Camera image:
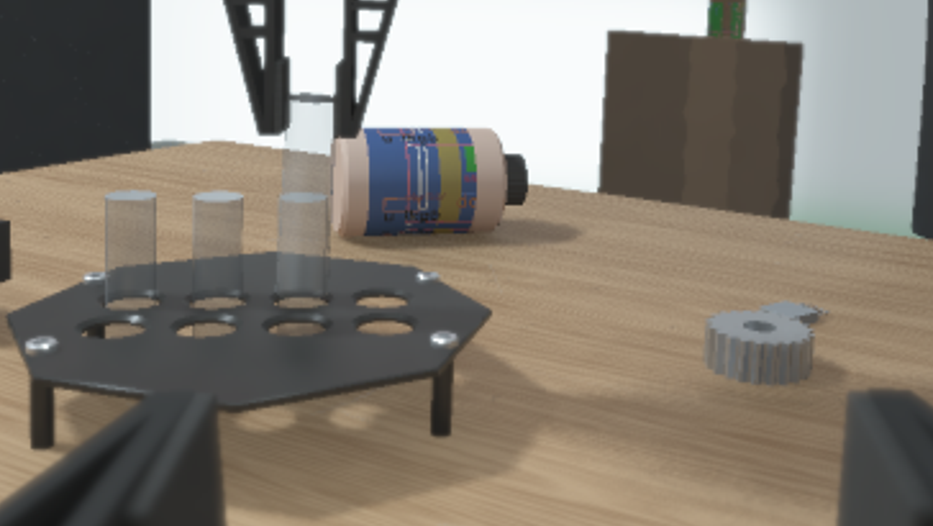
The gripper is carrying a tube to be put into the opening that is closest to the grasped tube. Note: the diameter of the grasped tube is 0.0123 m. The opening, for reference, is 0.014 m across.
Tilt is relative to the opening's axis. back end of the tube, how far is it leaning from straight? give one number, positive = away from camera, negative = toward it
+18.8°

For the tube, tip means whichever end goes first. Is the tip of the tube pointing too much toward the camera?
Yes

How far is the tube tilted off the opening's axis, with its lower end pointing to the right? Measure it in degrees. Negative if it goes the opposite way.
-1.8

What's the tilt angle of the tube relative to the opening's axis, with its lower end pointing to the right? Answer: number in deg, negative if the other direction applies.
-1.8
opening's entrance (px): (297, 324)
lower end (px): (301, 296)
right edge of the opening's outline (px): (326, 323)
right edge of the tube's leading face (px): (325, 296)
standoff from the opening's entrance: 0.74 cm
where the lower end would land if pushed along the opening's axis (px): (301, 326)
